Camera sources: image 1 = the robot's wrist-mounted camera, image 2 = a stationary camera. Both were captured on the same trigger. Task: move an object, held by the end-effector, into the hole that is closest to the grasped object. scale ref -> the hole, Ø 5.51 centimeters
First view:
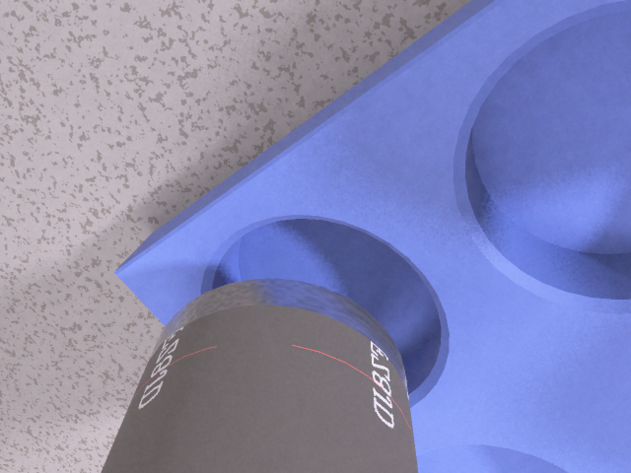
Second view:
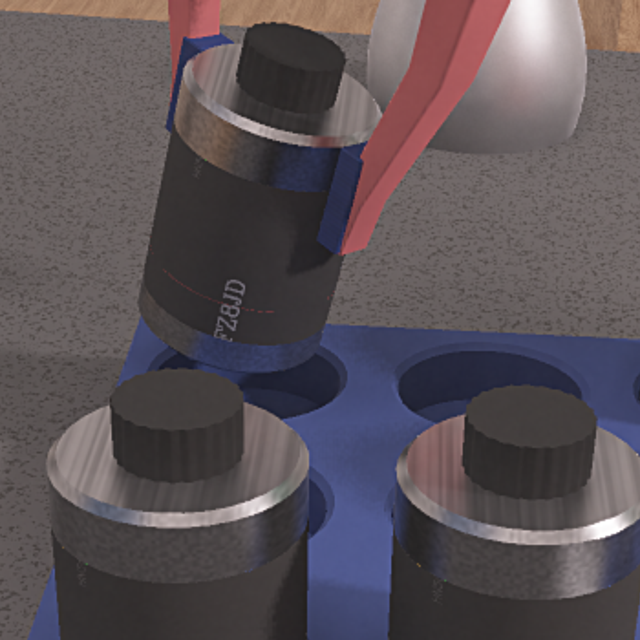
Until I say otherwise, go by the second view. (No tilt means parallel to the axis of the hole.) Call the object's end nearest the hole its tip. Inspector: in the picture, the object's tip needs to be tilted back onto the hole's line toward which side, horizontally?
Right
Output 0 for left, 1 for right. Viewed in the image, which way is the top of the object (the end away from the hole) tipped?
1
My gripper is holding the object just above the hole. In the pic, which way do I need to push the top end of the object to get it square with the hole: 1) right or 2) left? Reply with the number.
2
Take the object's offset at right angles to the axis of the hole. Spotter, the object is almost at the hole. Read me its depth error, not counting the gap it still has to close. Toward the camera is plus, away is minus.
-1 mm
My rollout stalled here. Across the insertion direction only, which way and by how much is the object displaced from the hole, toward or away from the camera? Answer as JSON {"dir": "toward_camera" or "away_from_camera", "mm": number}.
{"dir": "away_from_camera", "mm": 1}
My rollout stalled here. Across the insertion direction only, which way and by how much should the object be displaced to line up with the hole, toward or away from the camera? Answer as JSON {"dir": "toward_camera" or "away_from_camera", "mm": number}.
{"dir": "toward_camera", "mm": 1}
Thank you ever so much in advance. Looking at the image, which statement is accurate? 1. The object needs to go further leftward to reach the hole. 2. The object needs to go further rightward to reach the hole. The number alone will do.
2
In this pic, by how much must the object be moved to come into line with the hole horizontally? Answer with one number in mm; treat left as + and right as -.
-5 mm
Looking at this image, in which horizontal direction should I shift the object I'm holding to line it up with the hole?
To the right.
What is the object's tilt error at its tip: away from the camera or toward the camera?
The tip is off by 7° away from the camera.
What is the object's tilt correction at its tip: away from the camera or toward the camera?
The tip needs 7° toward the camera.
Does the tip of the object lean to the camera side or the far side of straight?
It leans to the far side, by 7°.
